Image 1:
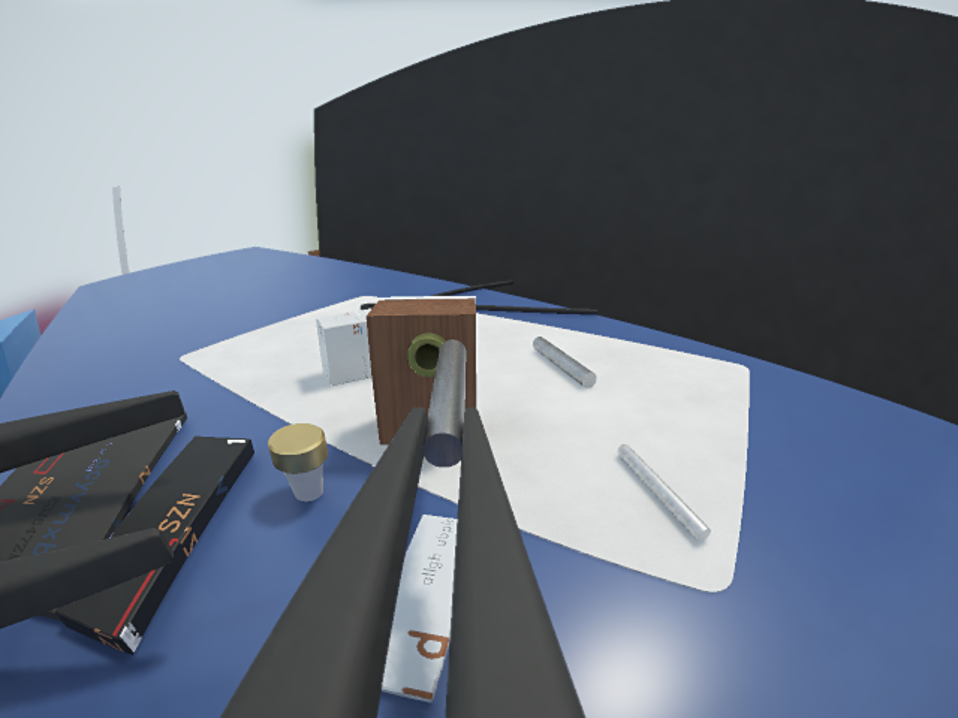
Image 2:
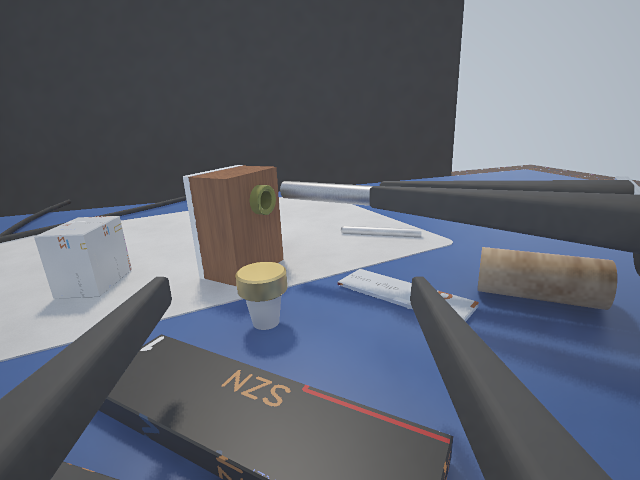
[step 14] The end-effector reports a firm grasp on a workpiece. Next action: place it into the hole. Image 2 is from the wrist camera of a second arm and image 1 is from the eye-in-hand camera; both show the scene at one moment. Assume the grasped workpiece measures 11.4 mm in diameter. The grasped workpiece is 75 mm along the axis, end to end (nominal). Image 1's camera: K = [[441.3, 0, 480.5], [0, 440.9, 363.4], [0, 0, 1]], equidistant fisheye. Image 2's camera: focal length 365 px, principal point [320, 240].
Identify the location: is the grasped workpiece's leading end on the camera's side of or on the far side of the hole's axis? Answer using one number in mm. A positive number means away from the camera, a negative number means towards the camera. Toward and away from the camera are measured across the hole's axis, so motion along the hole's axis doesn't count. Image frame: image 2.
+9.7

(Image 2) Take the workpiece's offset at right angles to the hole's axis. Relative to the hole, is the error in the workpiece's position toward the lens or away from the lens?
Away from the lens

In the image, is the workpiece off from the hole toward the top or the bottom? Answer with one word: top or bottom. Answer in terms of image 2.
top

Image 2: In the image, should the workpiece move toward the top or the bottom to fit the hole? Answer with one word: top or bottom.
bottom

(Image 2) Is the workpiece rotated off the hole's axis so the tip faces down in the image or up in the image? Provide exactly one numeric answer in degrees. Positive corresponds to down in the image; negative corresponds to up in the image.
0

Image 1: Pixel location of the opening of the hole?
[428, 357]

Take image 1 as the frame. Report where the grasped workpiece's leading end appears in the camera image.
[452, 352]

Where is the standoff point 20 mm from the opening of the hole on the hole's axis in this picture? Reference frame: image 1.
[423, 376]

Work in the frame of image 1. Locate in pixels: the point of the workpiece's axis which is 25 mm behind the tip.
[450, 375]

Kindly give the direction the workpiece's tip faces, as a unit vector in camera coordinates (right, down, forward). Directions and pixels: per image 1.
[-0.02, -0.38, 0.93]

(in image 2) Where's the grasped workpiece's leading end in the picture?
[285, 189]

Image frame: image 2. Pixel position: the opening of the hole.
[267, 200]

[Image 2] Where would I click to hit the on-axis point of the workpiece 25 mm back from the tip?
[318, 192]

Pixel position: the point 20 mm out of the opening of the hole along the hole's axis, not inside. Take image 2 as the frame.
[293, 202]

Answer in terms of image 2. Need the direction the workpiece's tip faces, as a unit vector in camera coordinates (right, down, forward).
[-0.87, -0.12, 0.47]

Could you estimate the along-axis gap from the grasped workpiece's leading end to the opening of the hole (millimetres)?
6.4

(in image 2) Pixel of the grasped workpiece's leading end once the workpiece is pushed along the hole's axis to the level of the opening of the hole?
[277, 189]

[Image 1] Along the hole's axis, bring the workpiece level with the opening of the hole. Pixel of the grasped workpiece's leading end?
[453, 347]

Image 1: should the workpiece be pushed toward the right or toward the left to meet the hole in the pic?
toward the left
